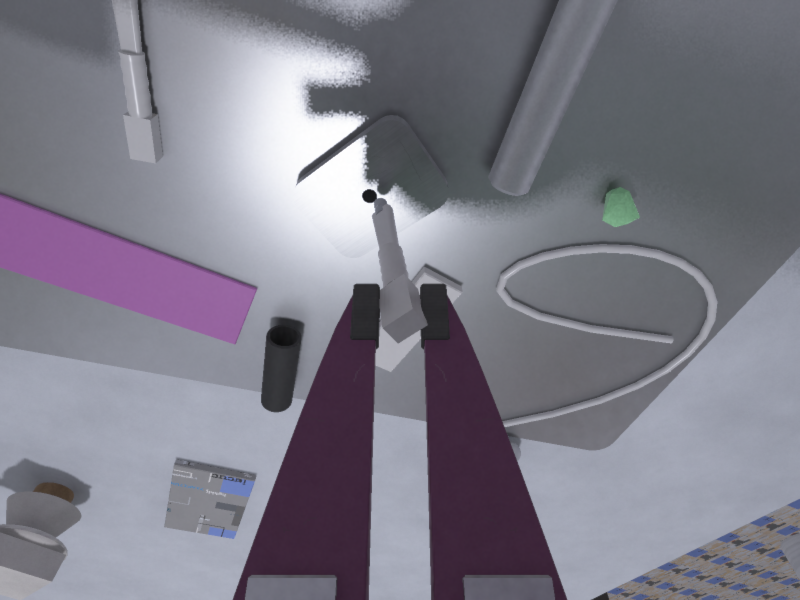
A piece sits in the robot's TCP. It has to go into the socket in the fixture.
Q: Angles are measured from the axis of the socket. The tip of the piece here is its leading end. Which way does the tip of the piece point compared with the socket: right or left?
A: Left

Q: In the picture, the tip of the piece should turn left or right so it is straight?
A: right

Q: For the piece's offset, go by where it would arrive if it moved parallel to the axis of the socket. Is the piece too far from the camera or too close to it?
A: Too close to the camera, by 0.9 mm.

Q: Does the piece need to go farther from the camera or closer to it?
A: Farther from the camera, by 0.9 mm.

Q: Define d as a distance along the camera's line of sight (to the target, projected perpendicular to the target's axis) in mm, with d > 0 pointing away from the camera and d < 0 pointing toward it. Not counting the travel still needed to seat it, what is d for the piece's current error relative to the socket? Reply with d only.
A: -0.9

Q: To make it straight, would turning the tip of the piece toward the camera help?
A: Yes

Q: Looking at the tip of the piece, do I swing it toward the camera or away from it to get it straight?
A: Toward

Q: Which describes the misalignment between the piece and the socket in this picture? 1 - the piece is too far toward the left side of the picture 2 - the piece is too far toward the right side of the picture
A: 2

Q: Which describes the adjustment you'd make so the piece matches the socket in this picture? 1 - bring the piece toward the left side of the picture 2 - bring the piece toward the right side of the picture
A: 1
